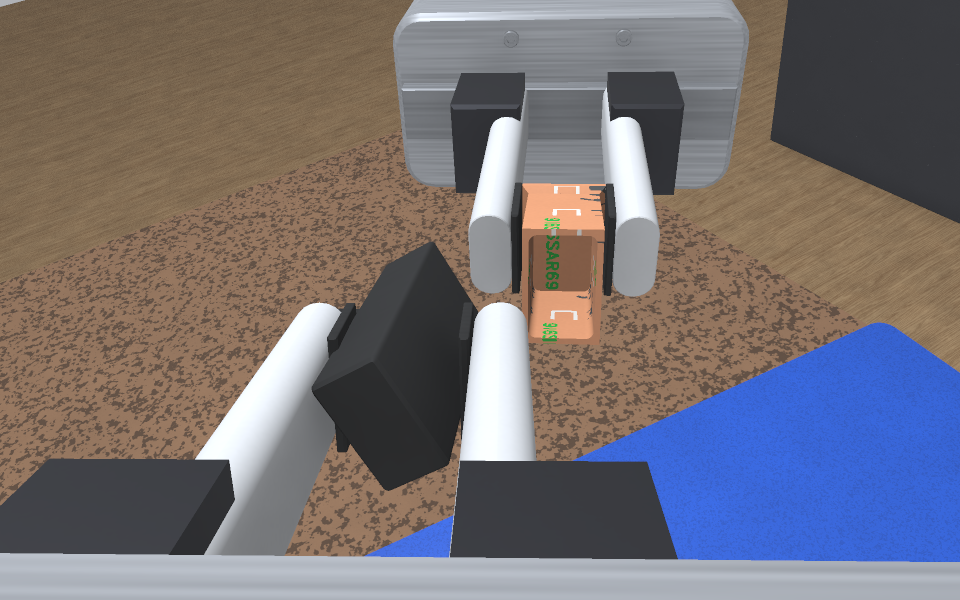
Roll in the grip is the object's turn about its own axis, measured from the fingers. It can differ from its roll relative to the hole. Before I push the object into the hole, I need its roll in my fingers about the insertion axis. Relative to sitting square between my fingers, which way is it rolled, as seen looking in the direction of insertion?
Counterclockwise

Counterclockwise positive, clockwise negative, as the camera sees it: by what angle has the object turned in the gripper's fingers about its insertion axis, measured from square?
29.9°

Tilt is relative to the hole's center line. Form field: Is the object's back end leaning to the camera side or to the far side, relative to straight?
The back end leans 1.5° to the far side.

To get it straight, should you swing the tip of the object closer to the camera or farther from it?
farther

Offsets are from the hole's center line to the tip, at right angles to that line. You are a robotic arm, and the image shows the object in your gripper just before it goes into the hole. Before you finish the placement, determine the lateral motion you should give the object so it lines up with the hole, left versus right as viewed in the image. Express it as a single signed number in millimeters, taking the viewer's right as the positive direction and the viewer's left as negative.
+25 mm

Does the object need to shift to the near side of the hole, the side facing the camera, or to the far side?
near

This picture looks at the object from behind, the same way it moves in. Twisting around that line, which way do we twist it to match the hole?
Clockwise.
